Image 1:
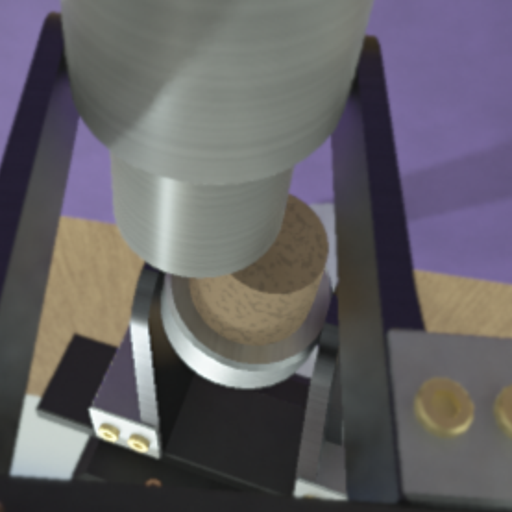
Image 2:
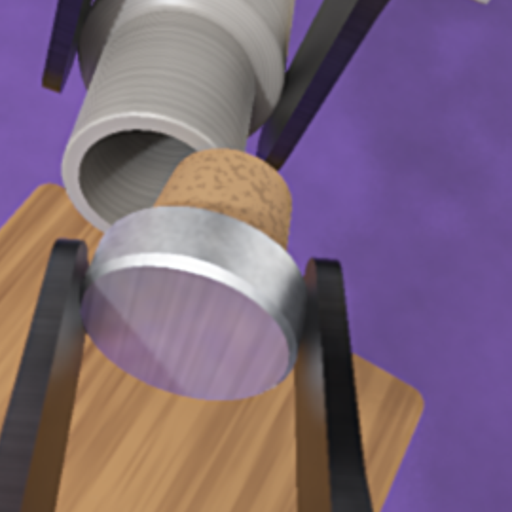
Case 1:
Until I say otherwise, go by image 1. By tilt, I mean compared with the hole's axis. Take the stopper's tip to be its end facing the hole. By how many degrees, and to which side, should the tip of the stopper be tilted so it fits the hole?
6° to the left
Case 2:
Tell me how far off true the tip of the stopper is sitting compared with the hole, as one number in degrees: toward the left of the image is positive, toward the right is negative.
-6°
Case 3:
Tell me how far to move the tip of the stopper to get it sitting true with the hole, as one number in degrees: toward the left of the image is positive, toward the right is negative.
6°
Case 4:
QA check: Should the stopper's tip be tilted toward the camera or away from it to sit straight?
The tip should be tilted 3° away from the camera.
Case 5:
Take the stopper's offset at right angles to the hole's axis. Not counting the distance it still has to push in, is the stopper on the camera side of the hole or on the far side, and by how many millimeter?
On the camera side, 4 mm.
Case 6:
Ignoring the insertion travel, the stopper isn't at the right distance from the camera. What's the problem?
It's too close to the camera.
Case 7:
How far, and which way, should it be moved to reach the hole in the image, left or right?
14 mm left
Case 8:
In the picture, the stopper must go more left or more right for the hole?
More left
